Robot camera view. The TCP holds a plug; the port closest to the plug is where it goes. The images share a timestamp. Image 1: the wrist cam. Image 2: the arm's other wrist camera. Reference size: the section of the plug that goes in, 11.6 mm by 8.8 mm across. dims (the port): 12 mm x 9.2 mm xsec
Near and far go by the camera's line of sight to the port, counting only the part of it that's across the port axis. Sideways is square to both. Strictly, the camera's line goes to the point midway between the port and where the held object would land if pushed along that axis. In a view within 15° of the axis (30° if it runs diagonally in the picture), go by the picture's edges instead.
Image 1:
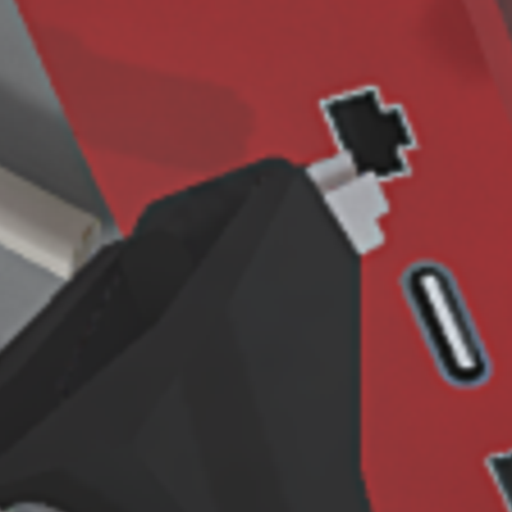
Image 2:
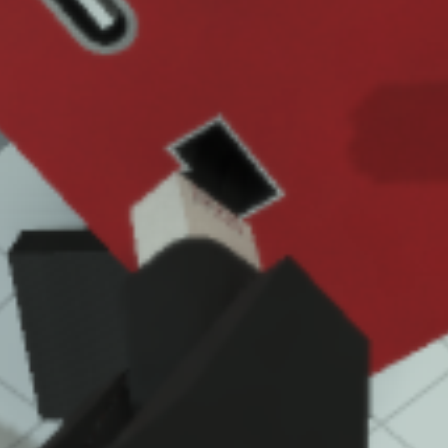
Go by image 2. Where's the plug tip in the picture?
(191, 216)
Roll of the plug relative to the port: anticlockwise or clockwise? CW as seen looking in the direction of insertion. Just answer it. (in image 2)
anticlockwise
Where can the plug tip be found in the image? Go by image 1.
(345, 203)
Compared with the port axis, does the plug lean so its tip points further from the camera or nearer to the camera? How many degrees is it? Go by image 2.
0°
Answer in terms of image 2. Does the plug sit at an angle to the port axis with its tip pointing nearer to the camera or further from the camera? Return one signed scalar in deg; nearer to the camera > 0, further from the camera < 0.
0
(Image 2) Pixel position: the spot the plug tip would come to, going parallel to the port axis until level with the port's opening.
(215, 156)
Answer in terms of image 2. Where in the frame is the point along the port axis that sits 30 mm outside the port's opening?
(176, 305)
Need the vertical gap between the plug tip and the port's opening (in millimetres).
15.0
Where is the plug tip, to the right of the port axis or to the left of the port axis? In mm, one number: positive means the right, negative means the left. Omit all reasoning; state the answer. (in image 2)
-1.8
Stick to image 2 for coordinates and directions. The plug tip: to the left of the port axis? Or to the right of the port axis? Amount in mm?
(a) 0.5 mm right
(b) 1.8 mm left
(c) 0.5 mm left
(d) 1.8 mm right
b
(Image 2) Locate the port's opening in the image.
(226, 171)
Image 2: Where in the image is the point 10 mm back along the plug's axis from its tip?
(202, 270)
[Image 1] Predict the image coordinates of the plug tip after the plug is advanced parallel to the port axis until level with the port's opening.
(371, 152)
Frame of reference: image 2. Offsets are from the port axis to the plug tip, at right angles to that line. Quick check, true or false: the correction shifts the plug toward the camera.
False
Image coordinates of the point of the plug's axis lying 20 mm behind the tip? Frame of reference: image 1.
(257, 247)
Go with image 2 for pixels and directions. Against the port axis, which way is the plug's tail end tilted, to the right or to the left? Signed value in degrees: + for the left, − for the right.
-18
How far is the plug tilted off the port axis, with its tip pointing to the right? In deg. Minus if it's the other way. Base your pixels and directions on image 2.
-18
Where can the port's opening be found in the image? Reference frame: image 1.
(365, 137)
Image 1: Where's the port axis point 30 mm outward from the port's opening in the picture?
(307, 245)
